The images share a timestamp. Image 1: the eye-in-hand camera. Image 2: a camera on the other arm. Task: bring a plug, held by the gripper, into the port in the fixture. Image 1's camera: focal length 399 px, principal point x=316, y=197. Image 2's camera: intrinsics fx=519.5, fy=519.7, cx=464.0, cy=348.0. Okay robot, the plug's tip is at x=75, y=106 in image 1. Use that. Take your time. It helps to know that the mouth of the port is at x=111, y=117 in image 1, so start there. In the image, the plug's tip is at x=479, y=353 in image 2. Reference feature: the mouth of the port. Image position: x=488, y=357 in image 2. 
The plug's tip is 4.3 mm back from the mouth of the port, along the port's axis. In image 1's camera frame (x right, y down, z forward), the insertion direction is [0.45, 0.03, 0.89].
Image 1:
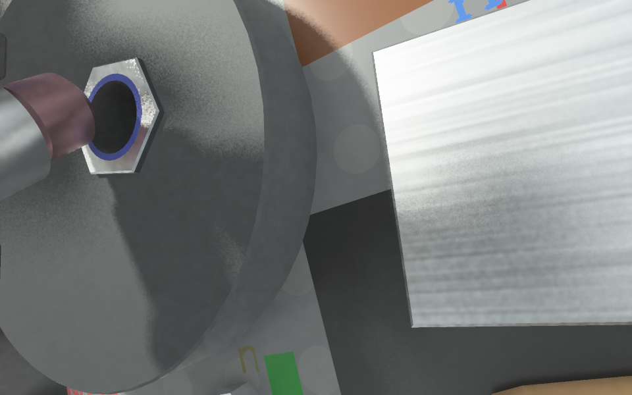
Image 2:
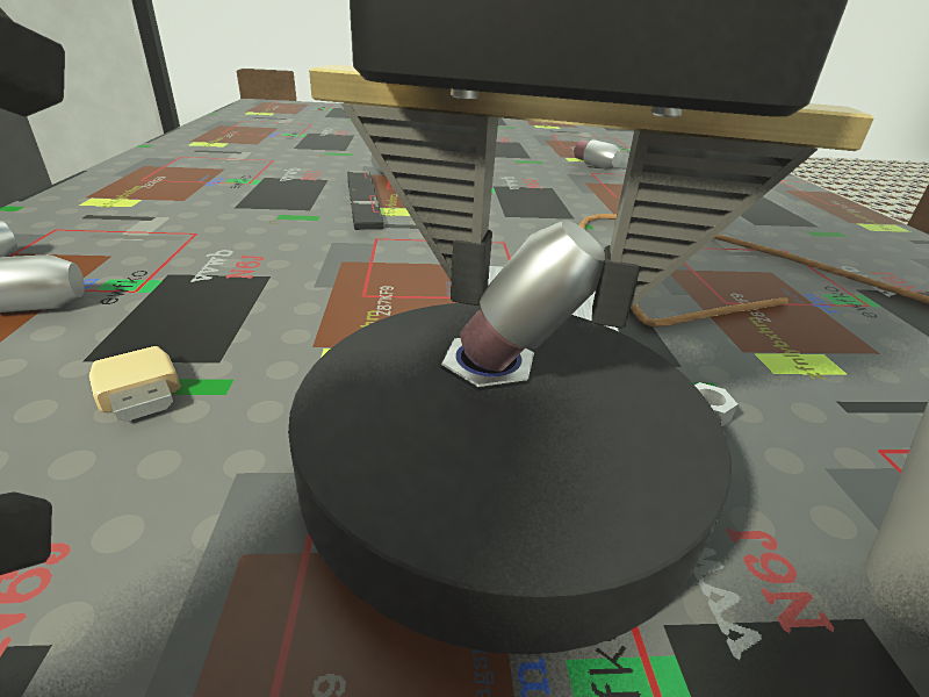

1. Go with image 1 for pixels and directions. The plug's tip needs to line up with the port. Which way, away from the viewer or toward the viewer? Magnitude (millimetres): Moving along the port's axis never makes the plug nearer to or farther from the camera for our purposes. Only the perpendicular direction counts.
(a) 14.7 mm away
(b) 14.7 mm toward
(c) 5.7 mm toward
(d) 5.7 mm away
c
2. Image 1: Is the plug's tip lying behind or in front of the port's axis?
behind
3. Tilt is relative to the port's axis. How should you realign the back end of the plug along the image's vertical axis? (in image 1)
Tilt it up
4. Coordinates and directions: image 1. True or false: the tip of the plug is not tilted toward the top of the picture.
False
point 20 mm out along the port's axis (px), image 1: x=1, y=92
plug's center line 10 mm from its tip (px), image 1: x=29, y=124
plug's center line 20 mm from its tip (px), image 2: x=526, y=302
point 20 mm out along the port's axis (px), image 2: x=494, y=291
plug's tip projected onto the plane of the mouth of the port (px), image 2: x=478, y=366
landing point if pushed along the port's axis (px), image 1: x=94, y=111
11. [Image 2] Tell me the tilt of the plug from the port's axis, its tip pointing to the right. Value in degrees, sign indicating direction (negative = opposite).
-31.3
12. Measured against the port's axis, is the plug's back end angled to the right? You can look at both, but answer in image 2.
yes
